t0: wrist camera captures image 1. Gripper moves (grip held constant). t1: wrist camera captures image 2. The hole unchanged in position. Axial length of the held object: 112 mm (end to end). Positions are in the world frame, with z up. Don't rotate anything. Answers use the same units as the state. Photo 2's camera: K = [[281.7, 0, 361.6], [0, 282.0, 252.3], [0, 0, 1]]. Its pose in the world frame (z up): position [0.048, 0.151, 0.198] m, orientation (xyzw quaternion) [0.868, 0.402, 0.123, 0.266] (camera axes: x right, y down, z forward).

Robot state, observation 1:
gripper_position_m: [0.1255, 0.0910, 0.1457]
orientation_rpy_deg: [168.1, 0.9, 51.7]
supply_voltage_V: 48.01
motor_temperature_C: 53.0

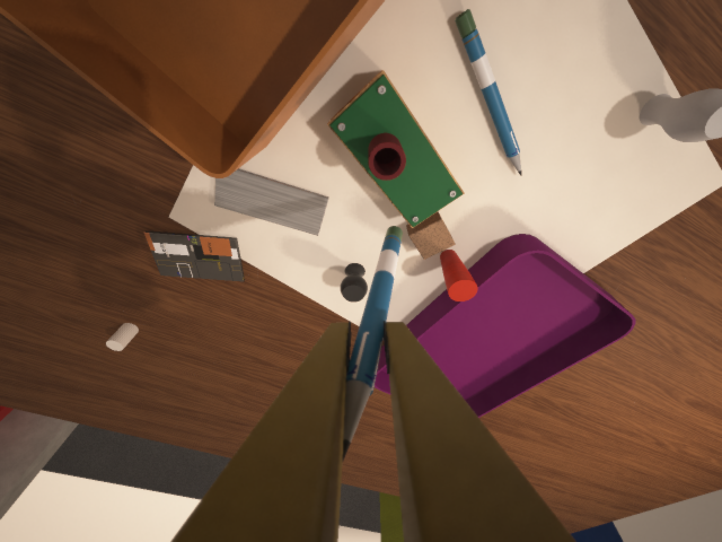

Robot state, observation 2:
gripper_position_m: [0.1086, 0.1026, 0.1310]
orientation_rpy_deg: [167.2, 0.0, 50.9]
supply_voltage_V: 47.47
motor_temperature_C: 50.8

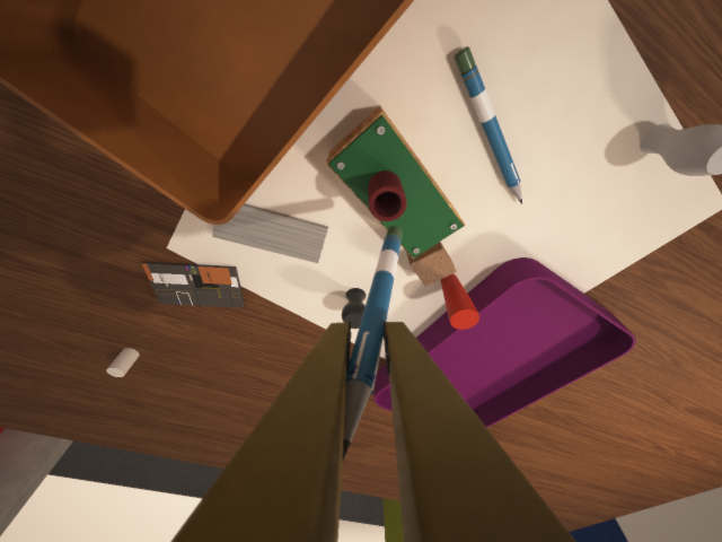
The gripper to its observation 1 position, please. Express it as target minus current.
[0.0169, -0.0116, 0.0147]

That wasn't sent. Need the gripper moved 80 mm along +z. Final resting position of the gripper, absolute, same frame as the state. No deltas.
[0.1086, 0.1026, 0.2110]

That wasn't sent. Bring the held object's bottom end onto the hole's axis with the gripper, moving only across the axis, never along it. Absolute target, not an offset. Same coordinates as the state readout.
[0.0958, 0.1082, 0.1310]
